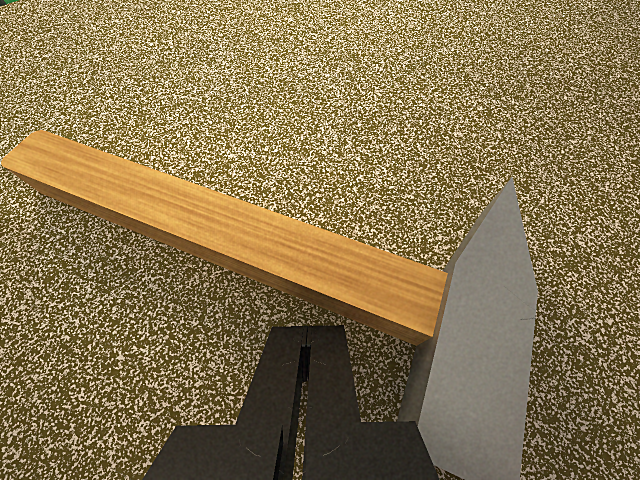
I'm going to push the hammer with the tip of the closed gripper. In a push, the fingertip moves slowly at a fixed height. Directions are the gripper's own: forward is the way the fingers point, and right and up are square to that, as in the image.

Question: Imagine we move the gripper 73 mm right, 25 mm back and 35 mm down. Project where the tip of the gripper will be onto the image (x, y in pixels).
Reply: [509, 460]

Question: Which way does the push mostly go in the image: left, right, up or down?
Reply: right

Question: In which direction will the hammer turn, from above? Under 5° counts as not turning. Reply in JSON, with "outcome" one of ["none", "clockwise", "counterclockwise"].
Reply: {"outcome": "counterclockwise"}
